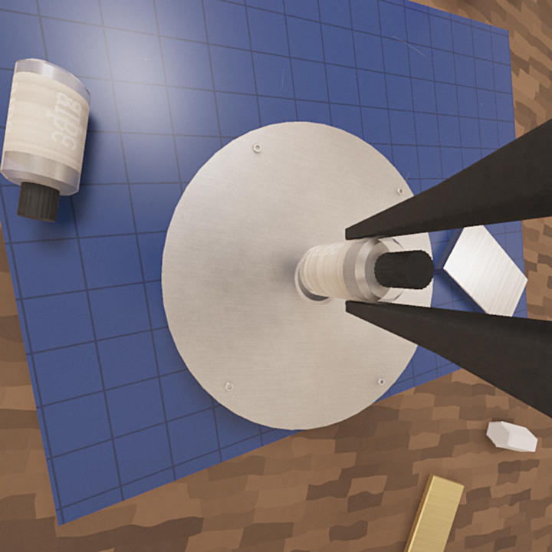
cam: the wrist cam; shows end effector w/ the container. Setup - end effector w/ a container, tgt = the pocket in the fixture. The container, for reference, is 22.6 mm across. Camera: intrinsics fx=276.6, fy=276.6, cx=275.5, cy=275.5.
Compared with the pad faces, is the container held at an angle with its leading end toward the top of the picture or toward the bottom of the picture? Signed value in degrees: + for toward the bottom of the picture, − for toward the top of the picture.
0.0

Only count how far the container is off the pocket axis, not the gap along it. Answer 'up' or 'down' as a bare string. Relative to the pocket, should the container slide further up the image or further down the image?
down

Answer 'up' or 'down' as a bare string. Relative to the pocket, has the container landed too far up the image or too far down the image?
up

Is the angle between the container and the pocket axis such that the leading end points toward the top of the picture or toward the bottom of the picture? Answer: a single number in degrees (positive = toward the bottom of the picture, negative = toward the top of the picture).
0.0

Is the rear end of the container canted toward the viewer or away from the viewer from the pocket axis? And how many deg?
0.0 degrees

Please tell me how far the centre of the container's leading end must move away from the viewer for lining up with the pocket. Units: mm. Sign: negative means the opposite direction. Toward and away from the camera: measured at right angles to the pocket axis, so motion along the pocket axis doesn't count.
+6.6

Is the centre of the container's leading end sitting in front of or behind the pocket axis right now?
in front
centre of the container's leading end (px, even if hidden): [319, 270]
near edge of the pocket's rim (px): [298, 277]
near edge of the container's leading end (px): [301, 270]
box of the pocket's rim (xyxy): [298, 253, 340, 301]
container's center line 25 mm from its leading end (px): [353, 270]
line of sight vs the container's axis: 30.8 degrees
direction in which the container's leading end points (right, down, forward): [-0.37, -0.01, 0.93]
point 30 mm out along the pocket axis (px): [358, 278]
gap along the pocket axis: 10.5 mm
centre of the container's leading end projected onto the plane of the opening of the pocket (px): [308, 270]
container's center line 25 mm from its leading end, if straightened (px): [353, 270]
